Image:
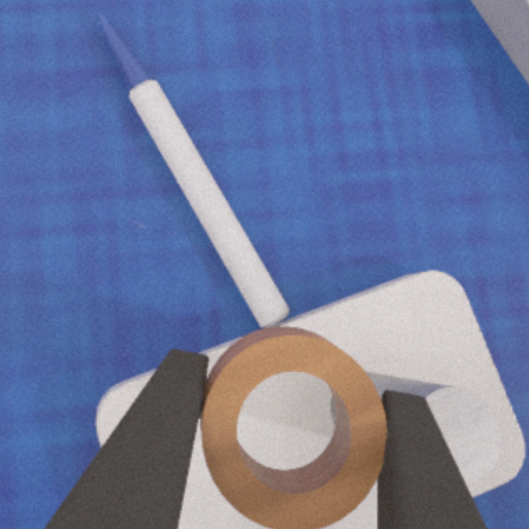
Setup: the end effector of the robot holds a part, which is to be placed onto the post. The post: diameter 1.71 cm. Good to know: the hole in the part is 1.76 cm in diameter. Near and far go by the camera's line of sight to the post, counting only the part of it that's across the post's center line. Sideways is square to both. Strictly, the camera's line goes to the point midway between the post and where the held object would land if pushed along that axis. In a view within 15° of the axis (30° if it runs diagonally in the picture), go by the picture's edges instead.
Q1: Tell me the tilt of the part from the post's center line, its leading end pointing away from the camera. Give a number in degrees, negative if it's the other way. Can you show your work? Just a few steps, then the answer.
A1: Leading end at (284, 413)
10 mm back along its center line: (291, 426)
If it were straight, that would be at (296, 419)
The difference has a component of 3.4 px toward the camera
At about 6.33 px/mm, that's 3.4 / 6.33 = 0.5 mm
Its rear end leans asin(0.5 / 10) = 3° that way, so its leading end points away from the camera
So: 3
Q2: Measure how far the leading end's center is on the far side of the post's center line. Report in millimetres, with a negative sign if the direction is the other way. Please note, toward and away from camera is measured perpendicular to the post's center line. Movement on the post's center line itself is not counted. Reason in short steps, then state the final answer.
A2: Leading end at (284, 413), post at (456, 436)
Gap along the axis ≈ 12.4 mm
Pushed straight on, it lands at (270, 407)
Its miss has a component of 187.5 px toward the camera
Scale that way ≈ 5.46 px/mm
Offset = 187.5 / 5.46 = 34.3 mm
So: -34.3
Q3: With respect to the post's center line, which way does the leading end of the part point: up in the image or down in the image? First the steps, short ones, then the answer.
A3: Leading end at (284, 413)
10 mm back along its center line: (291, 426)
If it were straight, that would be at (296, 419)
The difference has a component of 8.0 px down in the image
At about 6.73 px/mm, that's 8.0 / 6.73 = 1.2 mm
Its rear end leans asin(1.2 / 10) = 7° that way, so its leading end points up in the image
So: up
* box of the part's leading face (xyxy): [199, 326, 368, 504]
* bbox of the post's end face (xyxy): [411, 387, 500, 486]
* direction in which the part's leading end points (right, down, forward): [-0.03, 0.19, 0.98]
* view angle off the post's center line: 22°
